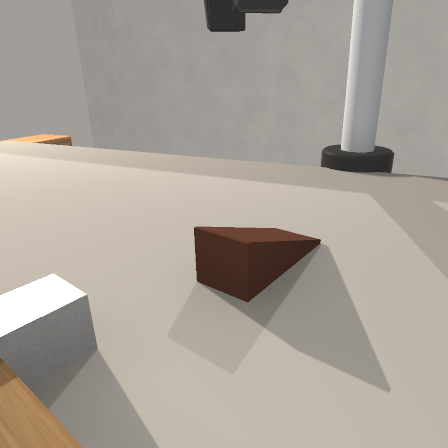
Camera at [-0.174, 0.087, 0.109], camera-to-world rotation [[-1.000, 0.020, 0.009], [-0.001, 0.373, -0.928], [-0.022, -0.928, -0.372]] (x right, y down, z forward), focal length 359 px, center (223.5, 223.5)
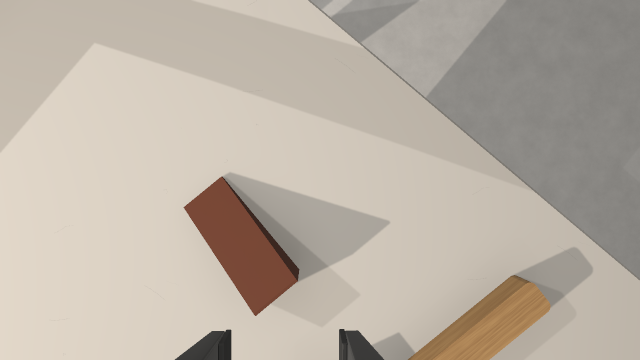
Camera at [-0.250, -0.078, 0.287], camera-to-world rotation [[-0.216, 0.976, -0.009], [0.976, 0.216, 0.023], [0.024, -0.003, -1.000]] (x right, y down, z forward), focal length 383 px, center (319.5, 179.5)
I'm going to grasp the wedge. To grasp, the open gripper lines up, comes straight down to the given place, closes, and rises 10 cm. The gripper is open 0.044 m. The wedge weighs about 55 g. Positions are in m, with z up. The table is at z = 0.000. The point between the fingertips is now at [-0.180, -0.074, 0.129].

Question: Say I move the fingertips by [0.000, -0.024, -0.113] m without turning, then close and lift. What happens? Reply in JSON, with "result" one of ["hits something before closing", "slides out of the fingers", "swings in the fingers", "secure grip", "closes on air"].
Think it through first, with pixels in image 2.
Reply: Open fingertips: [231, 272] and [293, 272]
Their height above the table: 0.017 m
Way in: a finger hits the wedge at [293, 284].
Answer: {"result": "hits something before closing"}

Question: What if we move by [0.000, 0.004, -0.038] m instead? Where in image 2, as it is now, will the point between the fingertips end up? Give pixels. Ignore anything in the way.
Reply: [297, 317]

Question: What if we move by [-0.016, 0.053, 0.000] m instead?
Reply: [419, 336]

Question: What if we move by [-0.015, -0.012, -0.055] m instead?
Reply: [276, 275]

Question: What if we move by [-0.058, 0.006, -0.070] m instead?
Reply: [323, 204]

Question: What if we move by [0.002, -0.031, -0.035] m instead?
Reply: [227, 310]
